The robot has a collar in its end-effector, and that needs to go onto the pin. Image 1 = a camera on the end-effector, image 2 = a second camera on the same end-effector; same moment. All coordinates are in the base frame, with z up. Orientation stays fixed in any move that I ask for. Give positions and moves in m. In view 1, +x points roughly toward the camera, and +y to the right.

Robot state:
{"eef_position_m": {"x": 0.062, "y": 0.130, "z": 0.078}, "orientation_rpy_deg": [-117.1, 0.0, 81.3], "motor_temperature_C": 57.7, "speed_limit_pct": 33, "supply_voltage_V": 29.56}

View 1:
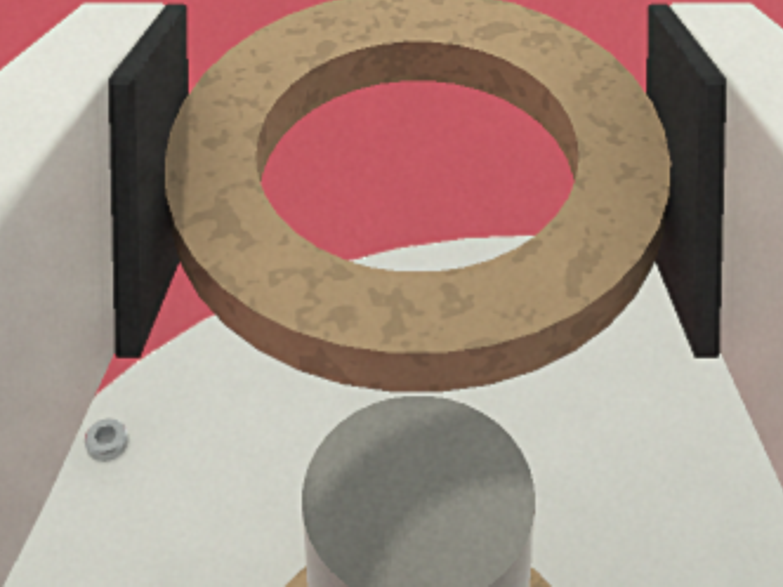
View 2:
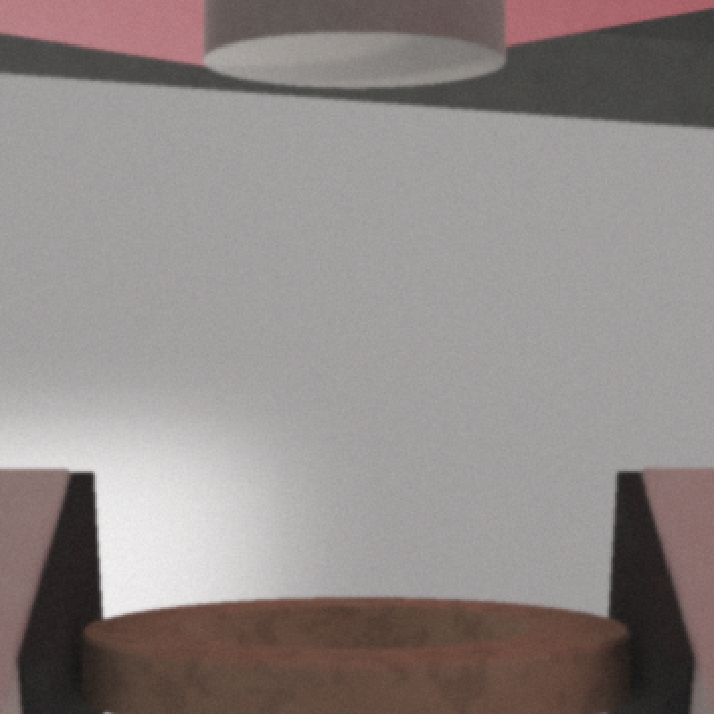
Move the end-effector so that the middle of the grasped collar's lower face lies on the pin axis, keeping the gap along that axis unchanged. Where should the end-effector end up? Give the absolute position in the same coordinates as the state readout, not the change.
{"x": 0.062, "y": 0.130, "z": 0.078}
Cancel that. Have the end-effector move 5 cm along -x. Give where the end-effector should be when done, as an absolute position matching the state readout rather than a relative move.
{"x": 0.012, "y": 0.130, "z": 0.078}
